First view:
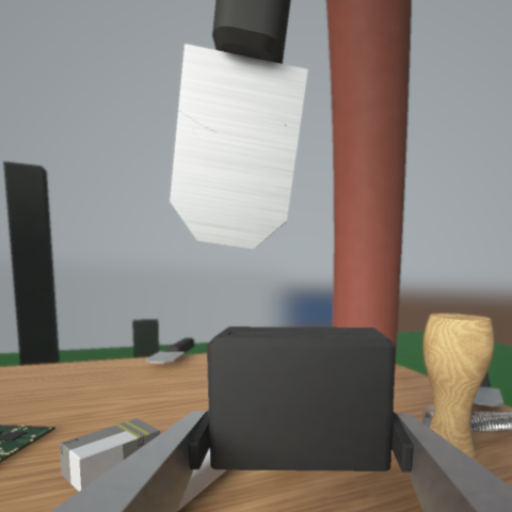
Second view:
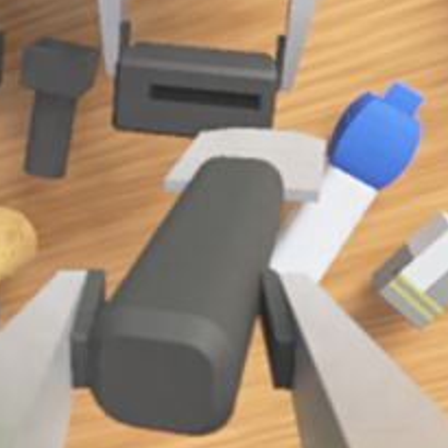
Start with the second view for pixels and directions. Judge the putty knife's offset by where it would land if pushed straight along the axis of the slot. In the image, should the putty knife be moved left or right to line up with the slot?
Left

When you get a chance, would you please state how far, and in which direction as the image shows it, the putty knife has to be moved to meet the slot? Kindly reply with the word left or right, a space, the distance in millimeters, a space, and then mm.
left 15 mm

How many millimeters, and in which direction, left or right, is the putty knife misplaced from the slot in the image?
15 mm, right

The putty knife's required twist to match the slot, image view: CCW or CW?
CW

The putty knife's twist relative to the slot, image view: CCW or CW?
CCW

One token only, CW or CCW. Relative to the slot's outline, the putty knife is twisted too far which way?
CCW

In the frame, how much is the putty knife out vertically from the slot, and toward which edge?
3 mm, toward the bottom edge

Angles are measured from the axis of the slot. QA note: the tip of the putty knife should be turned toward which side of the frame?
Left

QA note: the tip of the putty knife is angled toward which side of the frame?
Right

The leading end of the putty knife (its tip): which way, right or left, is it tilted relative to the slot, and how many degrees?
Right, 8°
